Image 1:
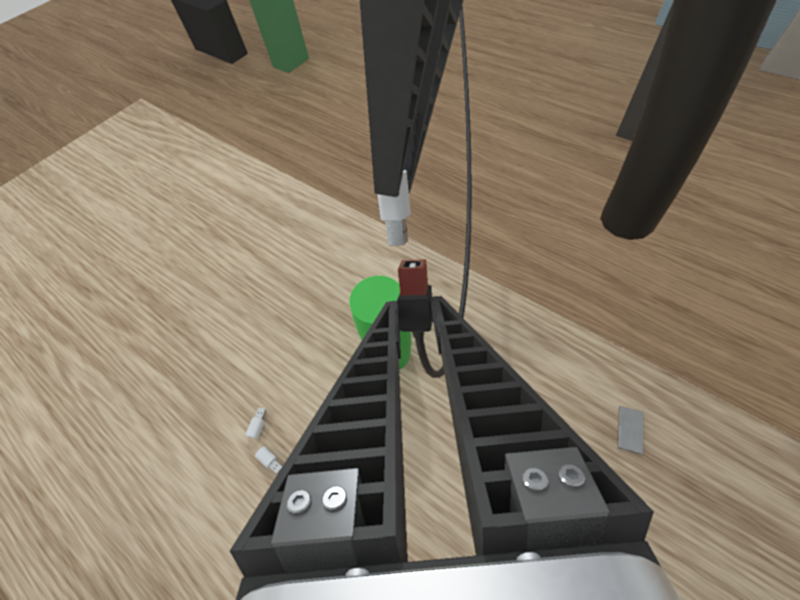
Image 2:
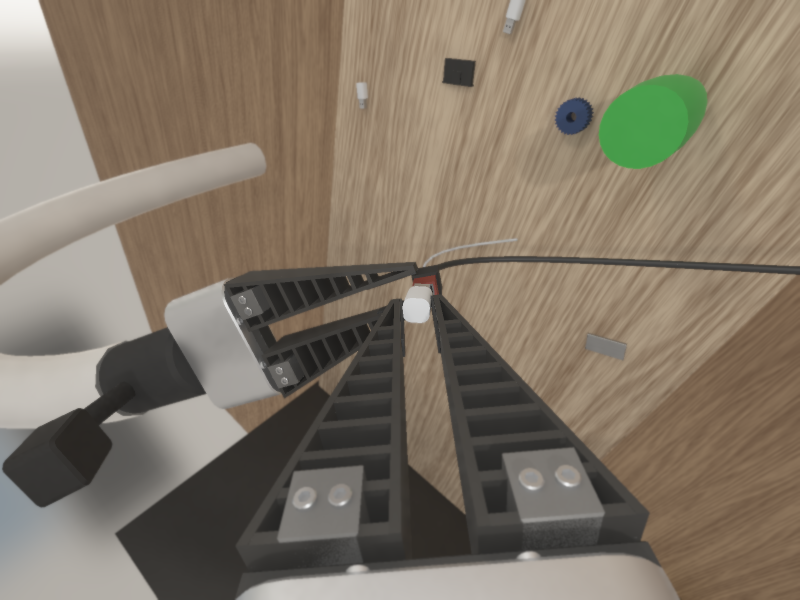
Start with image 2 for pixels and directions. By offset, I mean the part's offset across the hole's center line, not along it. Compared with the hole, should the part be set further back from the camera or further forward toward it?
Further back
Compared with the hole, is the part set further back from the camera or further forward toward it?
Further forward
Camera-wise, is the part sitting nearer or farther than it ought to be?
nearer
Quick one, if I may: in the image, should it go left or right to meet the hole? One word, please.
right
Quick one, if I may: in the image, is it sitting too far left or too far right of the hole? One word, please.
left
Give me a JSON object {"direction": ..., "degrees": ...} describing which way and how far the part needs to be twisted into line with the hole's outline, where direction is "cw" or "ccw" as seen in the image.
{"direction": "ccw", "degrees": 12}
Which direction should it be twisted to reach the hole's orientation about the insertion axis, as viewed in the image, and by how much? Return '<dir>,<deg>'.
counterclockwise,12
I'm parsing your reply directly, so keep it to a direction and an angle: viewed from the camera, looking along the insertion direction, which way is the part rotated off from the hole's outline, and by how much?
clockwise 12°
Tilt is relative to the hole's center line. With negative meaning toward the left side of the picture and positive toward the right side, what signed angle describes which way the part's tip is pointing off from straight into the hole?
+2°
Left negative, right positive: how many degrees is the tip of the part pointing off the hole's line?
2°
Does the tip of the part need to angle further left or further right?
Further left
